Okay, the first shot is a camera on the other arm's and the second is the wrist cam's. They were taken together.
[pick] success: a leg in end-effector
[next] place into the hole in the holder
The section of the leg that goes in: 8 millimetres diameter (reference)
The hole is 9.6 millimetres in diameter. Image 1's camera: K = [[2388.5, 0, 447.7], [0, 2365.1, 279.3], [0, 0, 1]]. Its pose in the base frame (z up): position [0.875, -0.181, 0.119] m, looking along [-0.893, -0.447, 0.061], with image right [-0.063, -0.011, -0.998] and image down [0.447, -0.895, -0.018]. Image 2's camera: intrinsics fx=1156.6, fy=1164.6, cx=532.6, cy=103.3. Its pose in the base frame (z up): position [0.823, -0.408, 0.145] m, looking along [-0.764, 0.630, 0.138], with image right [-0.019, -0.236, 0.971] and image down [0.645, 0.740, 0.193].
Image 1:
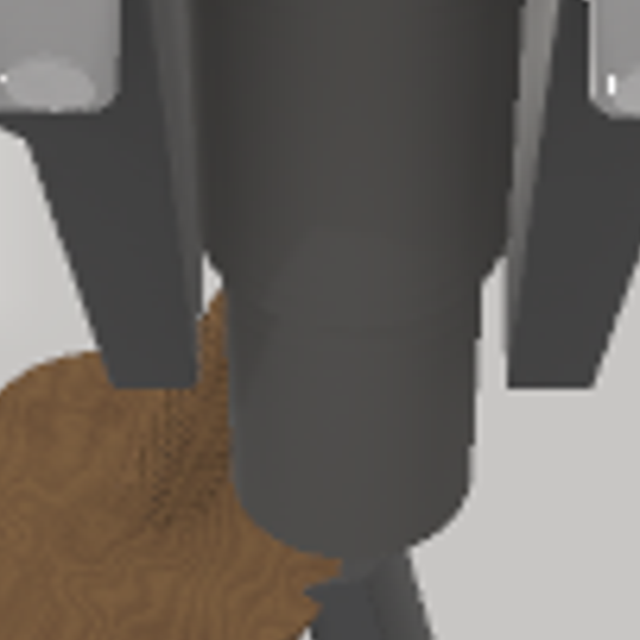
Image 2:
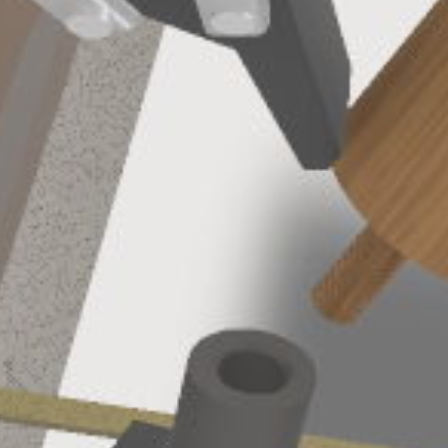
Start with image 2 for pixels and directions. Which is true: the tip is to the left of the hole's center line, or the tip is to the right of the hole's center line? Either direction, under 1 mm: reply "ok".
right

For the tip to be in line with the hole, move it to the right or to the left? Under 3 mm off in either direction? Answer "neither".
left

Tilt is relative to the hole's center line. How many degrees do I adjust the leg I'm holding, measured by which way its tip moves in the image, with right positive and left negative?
22°

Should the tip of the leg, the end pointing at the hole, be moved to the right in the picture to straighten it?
Yes

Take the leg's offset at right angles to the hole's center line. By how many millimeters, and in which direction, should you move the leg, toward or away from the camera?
17 mm toward the camera

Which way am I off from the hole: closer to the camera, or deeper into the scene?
Deeper into the scene.

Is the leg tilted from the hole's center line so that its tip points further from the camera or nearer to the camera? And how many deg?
further, 2°

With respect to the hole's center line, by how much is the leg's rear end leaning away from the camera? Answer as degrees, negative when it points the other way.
-2
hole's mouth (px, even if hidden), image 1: x=352, y=467
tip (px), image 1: x=258, y=316
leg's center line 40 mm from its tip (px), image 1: x=99, y=611
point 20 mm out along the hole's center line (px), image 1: x=351, y=632
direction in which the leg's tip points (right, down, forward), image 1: [0.40, -0.67, -0.62]
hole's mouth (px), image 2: x=253, y=367
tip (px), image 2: x=332, y=306
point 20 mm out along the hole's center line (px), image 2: x=284, y=245
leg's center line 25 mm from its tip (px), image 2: x=430, y=192
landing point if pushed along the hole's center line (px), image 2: x=329, y=314
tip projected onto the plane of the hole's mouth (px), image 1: x=257, y=303
